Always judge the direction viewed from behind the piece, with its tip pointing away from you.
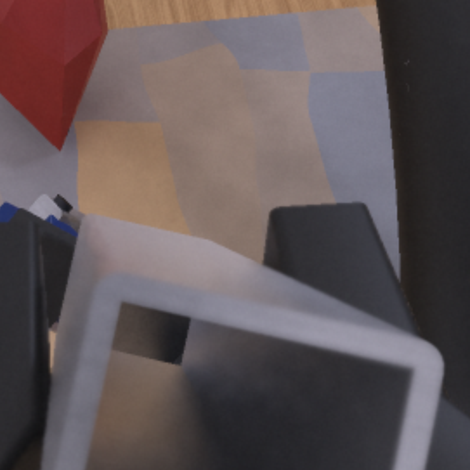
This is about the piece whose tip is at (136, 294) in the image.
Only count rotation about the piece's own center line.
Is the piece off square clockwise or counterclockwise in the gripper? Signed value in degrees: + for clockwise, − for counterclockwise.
16
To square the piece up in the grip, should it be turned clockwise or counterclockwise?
counterclockwise
